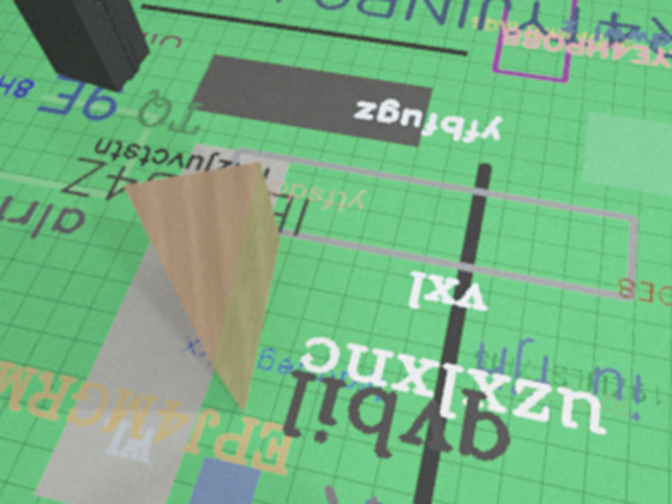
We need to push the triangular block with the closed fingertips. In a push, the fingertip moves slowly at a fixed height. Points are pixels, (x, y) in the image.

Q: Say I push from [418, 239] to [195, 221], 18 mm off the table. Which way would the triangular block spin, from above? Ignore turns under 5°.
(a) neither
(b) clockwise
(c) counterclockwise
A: c
